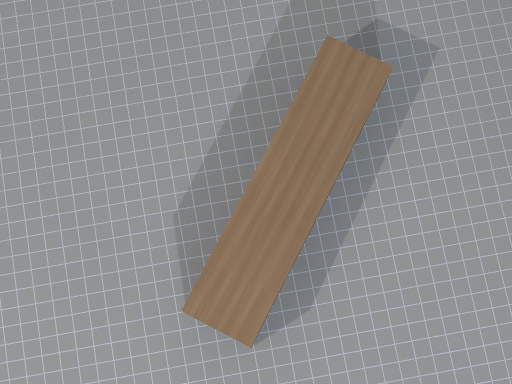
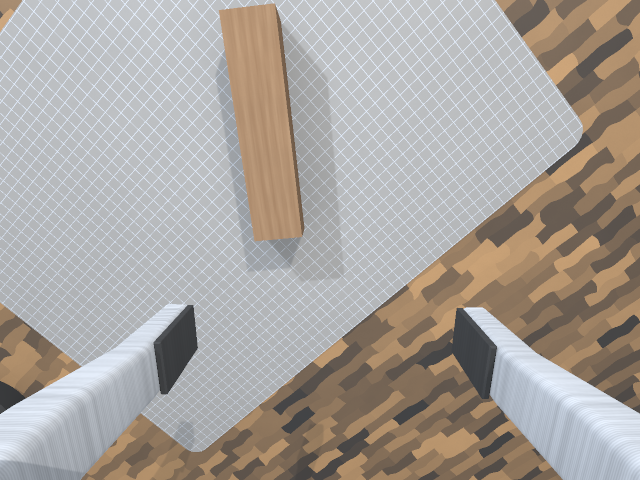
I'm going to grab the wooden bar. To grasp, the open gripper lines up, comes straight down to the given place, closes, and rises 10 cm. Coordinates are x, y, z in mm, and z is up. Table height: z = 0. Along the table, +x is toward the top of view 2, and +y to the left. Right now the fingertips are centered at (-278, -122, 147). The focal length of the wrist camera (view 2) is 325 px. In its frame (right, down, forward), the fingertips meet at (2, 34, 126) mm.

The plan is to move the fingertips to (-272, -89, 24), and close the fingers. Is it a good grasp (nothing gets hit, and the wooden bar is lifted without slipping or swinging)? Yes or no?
Yes

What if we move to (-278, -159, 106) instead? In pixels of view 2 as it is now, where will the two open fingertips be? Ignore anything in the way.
(298, 286) and (494, 288)

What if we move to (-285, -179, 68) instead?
(334, 273) and (495, 274)

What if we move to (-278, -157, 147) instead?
(283, 327) and (542, 330)

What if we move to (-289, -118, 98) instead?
(225, 298) and (409, 300)
